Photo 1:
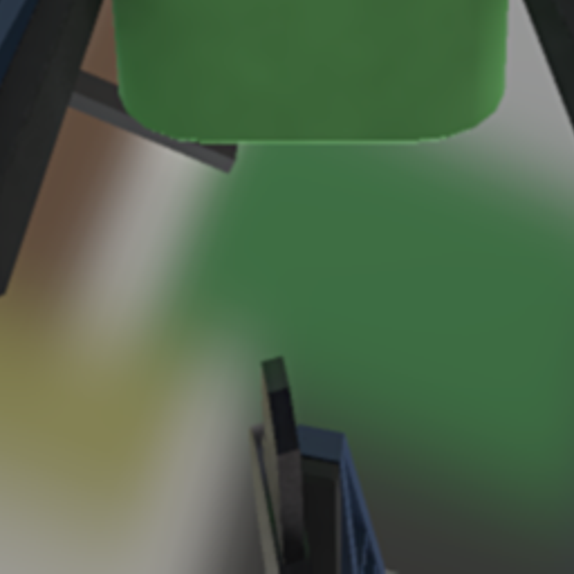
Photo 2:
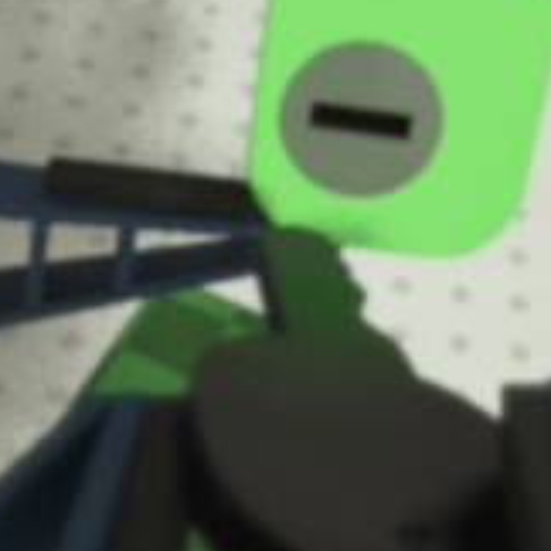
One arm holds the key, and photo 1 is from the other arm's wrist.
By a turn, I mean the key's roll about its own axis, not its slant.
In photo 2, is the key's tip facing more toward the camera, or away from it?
Away
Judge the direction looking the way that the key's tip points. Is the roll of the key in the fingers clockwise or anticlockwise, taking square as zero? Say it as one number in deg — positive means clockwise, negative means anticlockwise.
26
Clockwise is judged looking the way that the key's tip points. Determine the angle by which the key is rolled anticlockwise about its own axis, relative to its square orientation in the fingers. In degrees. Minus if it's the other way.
-26
